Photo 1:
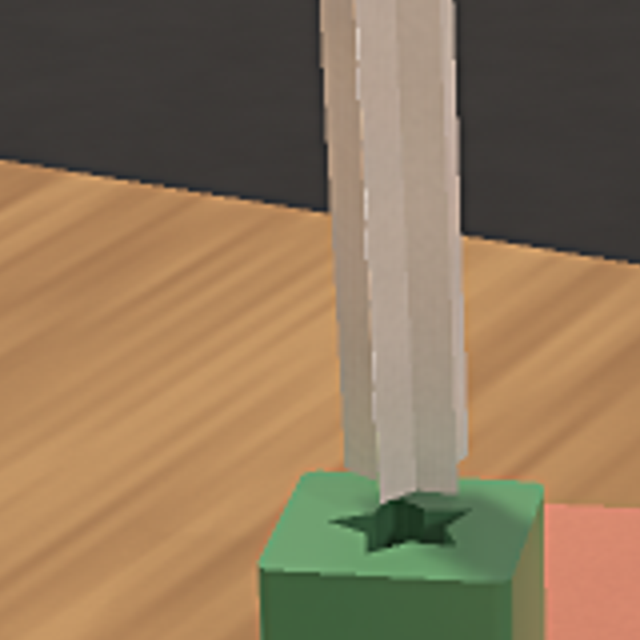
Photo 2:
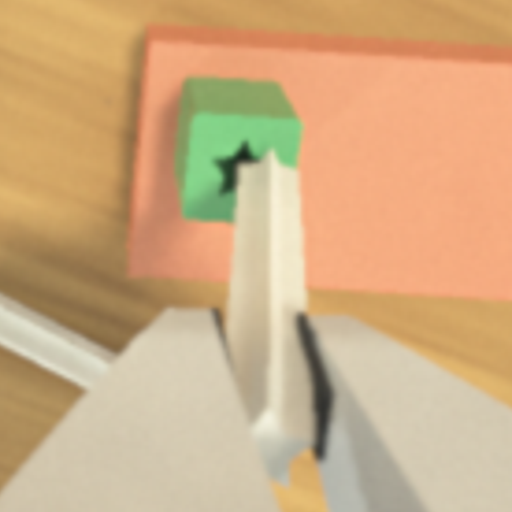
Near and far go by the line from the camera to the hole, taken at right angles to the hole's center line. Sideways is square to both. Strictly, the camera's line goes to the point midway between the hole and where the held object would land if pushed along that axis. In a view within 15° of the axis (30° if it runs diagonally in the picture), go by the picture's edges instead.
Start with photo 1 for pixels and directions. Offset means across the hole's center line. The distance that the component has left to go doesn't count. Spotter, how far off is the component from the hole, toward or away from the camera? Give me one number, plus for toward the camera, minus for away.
-3.9 mm

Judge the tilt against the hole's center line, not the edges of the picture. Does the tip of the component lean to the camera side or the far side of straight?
It leans to the far side, by 8°.

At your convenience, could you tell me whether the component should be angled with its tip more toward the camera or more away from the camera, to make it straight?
Toward

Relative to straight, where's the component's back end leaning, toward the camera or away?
It's leaning toward the camera.
